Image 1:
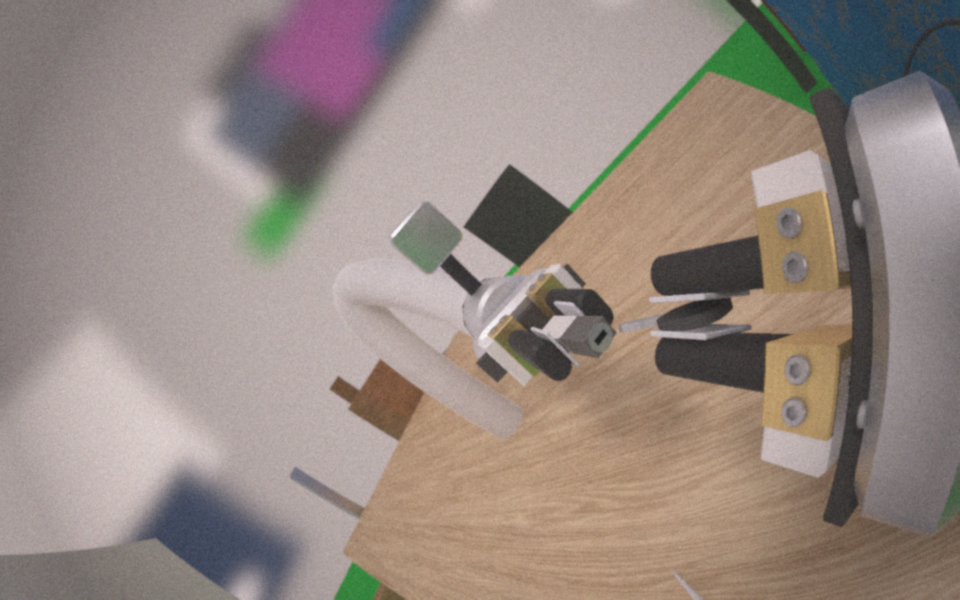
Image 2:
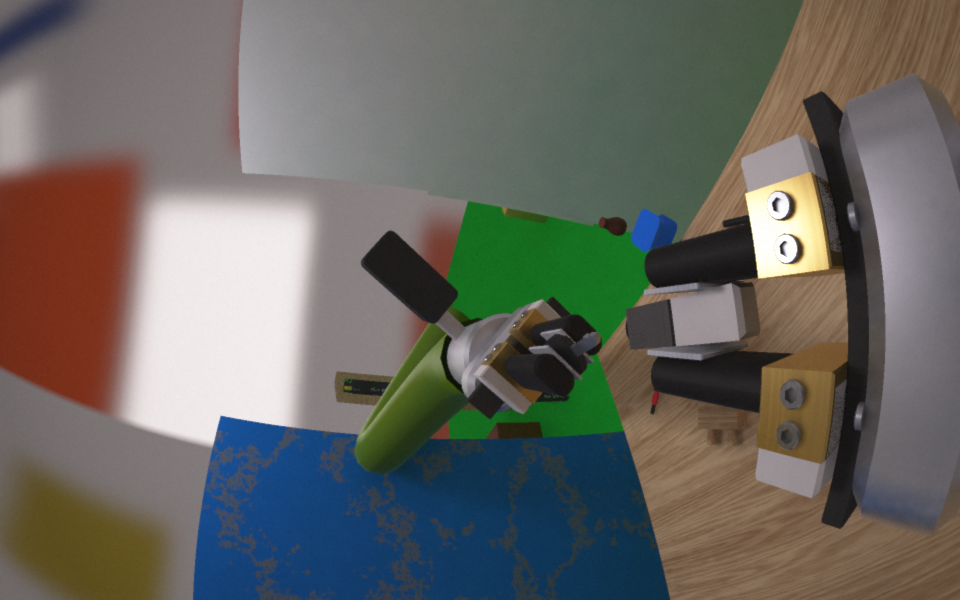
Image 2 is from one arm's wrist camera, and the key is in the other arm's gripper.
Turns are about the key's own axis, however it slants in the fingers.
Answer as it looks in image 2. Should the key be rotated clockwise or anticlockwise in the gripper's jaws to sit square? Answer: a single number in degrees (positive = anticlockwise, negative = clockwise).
14
